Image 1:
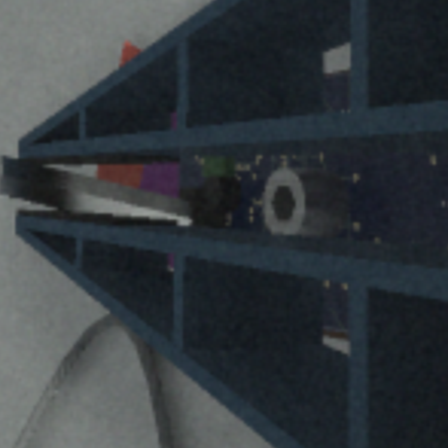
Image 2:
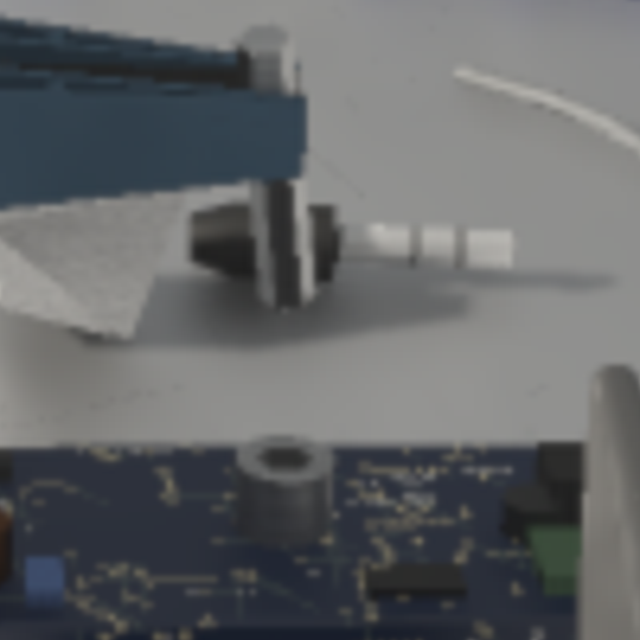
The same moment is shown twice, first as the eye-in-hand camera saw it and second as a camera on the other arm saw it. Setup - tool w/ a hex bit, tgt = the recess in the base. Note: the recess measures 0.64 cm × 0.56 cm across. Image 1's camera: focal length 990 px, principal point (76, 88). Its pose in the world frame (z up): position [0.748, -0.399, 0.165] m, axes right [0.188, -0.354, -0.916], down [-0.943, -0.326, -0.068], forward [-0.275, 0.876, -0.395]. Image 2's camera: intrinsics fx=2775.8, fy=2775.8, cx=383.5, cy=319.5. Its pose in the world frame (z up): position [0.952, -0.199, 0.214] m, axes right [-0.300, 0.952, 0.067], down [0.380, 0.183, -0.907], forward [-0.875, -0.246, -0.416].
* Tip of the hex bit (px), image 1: (181, 218)
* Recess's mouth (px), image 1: (283, 203)
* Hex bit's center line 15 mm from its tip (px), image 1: (97, 198)
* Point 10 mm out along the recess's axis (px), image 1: (228, 201)
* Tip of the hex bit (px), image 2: (288, 296)
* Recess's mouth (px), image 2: (285, 458)
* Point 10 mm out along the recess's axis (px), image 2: (289, 376)
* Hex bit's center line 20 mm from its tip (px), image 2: (273, 138)
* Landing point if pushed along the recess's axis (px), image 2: (279, 447)
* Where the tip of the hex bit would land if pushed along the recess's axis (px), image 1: (284, 220)

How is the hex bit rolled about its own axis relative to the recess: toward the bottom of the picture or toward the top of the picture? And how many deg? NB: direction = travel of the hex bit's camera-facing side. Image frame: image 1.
Hard to tell from this view: somewhere between 6° up and 22° down. A closer look or another angle would help.

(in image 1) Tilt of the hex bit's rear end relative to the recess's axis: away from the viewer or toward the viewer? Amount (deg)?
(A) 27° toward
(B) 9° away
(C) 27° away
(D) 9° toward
D

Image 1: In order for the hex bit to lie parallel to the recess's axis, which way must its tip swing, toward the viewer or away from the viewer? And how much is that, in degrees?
Toward, 9°

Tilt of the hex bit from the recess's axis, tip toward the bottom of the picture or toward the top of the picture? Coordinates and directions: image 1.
Down

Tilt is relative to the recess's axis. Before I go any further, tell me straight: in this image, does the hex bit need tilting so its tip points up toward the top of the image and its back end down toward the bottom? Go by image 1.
Yes

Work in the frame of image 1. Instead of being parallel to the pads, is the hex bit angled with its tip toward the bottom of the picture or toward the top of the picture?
Down

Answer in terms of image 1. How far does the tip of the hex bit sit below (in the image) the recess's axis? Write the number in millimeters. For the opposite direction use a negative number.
3

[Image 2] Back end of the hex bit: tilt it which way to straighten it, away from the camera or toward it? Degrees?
Away from the camera, 11°

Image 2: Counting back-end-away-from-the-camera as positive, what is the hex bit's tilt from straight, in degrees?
-11 degrees
